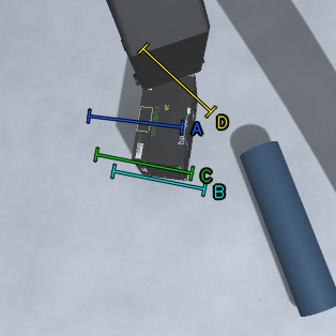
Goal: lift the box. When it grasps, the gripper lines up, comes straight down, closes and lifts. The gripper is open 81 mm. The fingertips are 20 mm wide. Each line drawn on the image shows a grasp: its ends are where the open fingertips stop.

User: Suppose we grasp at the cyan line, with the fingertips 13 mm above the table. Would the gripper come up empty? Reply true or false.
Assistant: false
